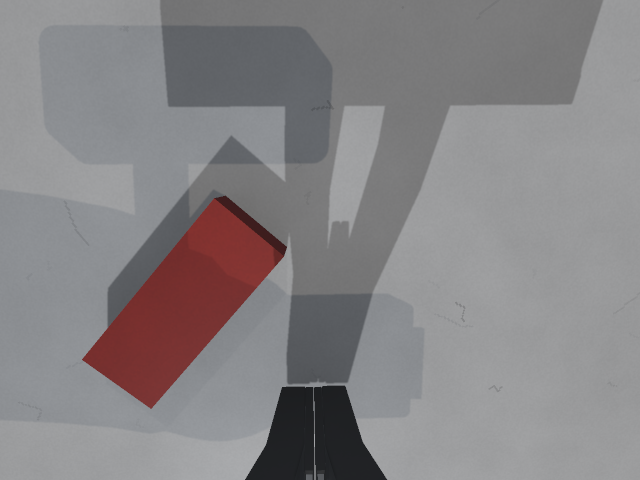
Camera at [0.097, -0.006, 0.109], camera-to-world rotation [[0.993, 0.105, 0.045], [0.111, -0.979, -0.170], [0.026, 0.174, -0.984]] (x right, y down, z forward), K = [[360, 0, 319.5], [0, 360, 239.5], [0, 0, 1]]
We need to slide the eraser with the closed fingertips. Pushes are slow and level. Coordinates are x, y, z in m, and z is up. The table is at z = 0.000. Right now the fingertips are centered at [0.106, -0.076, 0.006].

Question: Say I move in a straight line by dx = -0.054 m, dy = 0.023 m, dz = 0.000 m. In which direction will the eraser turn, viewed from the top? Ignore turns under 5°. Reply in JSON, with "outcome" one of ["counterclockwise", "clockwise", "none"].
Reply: {"outcome": "clockwise"}

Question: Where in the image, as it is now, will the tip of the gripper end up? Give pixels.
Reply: [142, 316]

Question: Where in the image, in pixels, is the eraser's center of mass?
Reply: [188, 300]

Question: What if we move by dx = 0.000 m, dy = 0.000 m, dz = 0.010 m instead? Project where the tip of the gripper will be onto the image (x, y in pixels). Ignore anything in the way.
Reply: [314, 422]
